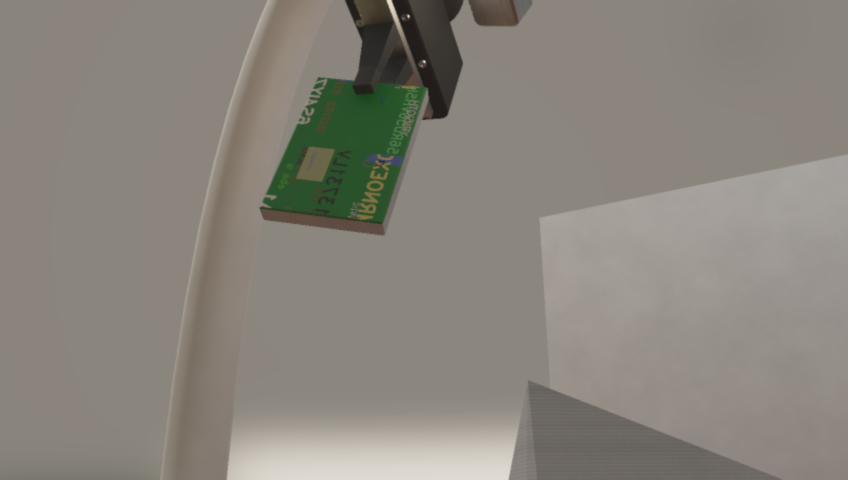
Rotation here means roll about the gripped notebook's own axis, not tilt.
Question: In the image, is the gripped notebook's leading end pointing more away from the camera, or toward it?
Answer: Toward

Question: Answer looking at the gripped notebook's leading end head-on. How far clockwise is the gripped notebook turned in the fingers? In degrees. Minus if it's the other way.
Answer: +13

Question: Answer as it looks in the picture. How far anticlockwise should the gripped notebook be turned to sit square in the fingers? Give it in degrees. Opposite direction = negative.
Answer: +13
